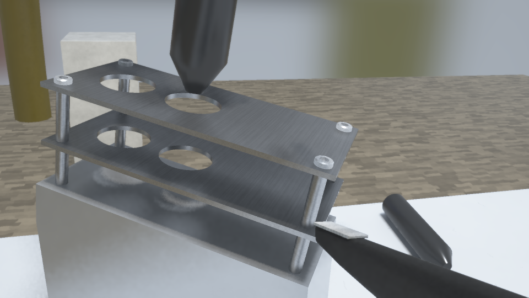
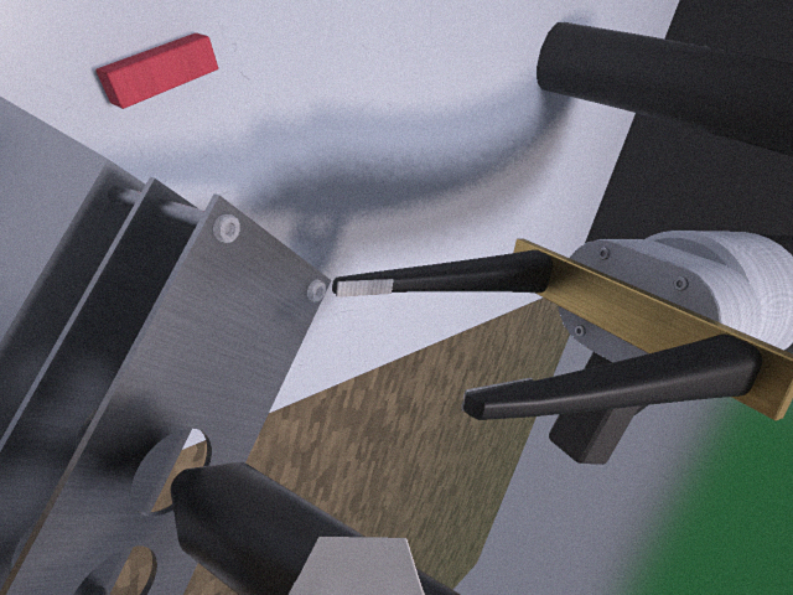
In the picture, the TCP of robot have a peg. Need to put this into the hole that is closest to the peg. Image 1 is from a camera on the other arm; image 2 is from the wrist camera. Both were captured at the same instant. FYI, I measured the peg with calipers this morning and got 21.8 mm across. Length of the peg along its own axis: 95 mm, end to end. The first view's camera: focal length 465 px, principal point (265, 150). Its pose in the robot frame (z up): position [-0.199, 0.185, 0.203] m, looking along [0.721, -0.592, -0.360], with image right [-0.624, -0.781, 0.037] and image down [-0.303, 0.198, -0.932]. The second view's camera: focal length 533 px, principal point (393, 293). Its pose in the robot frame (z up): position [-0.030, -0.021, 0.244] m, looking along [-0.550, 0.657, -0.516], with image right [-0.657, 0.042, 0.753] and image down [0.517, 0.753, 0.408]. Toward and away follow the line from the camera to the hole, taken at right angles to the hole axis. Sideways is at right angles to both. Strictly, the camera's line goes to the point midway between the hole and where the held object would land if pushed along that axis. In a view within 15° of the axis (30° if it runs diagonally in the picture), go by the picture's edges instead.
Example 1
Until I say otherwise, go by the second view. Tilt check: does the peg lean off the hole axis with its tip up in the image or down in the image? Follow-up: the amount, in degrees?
0.0°
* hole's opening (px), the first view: (193, 102)
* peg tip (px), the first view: (194, 90)
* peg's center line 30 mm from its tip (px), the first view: (204, 12)
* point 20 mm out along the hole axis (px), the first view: (200, 52)
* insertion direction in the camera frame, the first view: [-0.19, 0.90, 0.40]
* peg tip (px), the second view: (183, 482)
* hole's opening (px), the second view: (174, 471)
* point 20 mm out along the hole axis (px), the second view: (229, 510)
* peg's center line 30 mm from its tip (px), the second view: (273, 545)
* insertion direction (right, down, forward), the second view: [-0.83, -0.27, 0.49]
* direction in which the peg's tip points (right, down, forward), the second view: [-0.83, -0.27, 0.49]
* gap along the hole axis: 5 mm
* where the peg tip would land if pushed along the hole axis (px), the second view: (171, 474)
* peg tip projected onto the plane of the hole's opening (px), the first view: (192, 102)
